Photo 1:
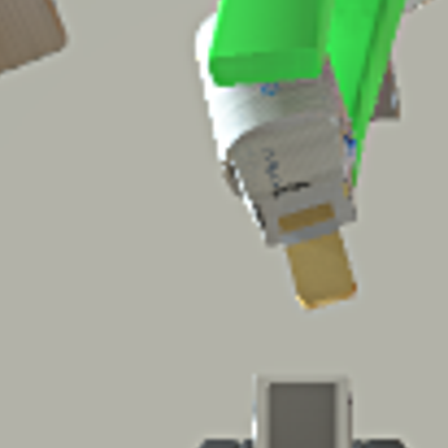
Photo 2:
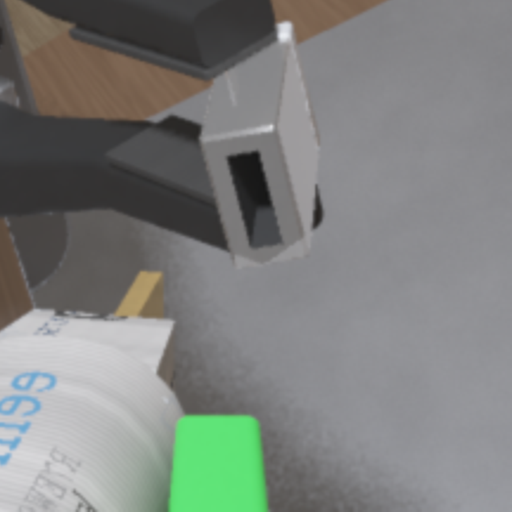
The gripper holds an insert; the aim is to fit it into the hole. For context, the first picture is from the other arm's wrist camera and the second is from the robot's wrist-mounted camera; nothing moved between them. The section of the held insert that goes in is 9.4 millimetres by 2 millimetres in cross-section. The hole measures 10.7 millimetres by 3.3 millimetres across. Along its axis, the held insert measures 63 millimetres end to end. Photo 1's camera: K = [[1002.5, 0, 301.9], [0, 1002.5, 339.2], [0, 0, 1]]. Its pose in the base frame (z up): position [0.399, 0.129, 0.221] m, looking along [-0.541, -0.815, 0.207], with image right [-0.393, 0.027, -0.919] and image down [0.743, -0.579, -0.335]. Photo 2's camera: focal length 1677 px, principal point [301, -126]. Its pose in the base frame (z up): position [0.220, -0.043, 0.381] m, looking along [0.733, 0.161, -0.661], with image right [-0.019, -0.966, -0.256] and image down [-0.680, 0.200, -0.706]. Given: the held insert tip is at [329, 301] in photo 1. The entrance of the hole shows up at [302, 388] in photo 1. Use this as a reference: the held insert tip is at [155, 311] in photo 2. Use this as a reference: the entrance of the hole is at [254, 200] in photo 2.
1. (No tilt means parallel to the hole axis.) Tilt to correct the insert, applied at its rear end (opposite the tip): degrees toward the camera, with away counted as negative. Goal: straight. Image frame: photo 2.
-10°

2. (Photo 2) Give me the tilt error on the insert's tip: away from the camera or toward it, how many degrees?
Away from the camera, 10°

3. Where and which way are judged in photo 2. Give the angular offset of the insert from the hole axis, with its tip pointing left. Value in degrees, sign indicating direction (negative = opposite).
-7

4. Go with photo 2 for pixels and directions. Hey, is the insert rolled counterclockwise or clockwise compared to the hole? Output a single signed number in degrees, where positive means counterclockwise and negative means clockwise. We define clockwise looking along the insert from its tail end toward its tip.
-13

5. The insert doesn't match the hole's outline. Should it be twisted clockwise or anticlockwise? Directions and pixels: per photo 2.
anticlockwise

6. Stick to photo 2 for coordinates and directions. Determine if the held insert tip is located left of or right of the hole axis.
left

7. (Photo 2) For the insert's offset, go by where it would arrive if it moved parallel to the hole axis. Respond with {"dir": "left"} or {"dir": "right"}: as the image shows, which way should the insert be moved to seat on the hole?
{"dir": "right"}

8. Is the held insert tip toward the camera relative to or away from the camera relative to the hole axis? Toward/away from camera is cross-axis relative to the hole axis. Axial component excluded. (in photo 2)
away

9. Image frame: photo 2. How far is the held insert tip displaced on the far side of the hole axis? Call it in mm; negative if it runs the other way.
8
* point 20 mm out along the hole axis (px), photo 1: [302, 291]
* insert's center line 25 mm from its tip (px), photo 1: [298, 186]
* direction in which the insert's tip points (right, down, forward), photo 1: [0.20, 0.81, -0.56]
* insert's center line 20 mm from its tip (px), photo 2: [100, 412]
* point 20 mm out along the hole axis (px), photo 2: [235, 321]
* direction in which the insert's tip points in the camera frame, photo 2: [0.14, -0.16, 0.98]
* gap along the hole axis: 10 mm
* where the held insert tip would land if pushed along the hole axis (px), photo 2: [169, 253]
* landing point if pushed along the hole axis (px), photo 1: [330, 352]

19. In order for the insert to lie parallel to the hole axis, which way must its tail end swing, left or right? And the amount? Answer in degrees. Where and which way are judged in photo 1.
right, 12°

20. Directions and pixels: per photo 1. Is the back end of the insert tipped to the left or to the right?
left
